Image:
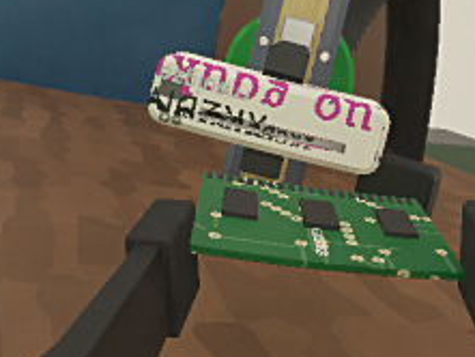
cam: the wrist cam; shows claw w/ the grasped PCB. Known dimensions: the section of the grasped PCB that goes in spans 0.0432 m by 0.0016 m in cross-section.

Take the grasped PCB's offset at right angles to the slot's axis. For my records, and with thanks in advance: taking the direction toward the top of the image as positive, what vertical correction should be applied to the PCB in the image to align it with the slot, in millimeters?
+1.4 mm

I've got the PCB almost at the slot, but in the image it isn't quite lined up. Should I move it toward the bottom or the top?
top

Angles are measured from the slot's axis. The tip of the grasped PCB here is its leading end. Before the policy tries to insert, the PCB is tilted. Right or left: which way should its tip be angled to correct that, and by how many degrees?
Right, 5 degrees

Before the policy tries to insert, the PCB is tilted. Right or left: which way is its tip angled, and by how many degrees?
Left, 5 degrees

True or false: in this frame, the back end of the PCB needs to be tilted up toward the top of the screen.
True

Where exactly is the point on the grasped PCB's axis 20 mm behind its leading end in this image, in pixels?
[322, 230]

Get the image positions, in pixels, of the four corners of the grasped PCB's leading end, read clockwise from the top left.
[205, 170], [414, 198], [412, 206], [204, 178]

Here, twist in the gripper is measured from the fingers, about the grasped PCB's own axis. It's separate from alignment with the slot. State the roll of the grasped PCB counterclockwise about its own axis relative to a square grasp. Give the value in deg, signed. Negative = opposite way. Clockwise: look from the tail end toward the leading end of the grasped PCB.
-10

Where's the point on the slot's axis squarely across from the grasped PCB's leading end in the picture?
[254, 183]

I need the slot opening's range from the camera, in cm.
19.9 cm

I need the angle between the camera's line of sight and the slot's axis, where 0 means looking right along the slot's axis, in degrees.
10

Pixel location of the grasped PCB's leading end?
[311, 190]

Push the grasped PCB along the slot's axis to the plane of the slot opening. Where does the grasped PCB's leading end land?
[310, 136]

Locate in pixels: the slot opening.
[272, 131]

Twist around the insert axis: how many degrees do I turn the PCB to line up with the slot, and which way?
4°, clockwise

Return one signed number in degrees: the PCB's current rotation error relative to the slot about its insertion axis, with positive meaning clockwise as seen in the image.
-4

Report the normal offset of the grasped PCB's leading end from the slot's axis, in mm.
11.4
